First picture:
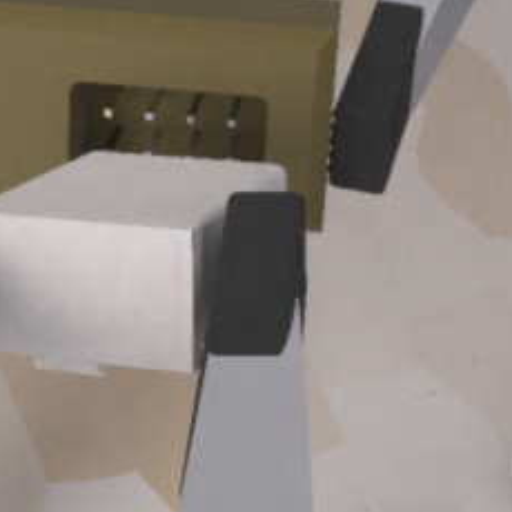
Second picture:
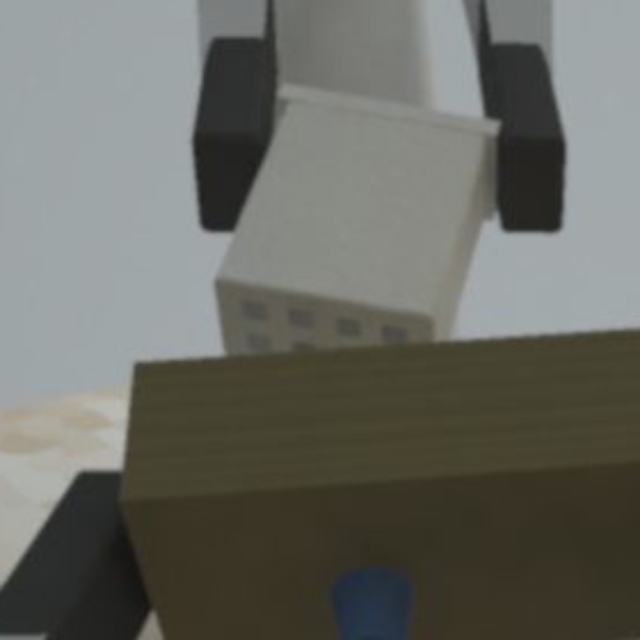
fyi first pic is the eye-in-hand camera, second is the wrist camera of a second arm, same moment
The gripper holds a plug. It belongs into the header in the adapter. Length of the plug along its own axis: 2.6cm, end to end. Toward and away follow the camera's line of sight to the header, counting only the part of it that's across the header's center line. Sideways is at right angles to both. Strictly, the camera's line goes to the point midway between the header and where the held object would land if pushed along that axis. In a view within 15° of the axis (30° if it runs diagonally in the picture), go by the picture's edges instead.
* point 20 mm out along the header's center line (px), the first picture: (140, 206)

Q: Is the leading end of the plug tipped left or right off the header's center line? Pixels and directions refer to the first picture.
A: right

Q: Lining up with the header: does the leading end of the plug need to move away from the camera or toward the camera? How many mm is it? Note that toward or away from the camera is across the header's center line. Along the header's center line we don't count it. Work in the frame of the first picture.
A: toward, 0.9 mm
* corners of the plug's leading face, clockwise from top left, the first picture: (86, 149), (287, 164), (286, 280), (89, 261)
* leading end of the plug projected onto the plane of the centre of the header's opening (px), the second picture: (326, 462)
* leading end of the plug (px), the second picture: (326, 339)
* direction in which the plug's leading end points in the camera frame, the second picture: [-0.13, 0.79, -0.60]
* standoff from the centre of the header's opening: 15.4 mm
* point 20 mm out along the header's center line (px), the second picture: (364, 286)
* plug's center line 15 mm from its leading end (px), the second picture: (365, 225)
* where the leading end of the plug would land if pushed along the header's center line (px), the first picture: (202, 164)
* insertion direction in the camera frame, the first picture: [0.03, -0.34, 0.94]
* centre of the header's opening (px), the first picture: (166, 142)
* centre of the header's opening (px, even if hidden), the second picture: (368, 442)
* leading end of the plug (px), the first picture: (186, 214)

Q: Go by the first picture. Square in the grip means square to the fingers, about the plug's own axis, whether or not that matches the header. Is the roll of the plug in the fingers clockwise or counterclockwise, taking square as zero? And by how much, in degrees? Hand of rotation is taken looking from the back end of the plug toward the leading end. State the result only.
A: clockwise, 0.6°

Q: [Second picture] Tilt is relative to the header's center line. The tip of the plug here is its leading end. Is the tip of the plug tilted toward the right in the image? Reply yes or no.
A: no

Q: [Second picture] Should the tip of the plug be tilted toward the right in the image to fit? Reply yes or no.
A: yes

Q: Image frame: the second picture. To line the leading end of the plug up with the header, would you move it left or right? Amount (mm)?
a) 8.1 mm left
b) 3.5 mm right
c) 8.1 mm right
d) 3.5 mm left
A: b
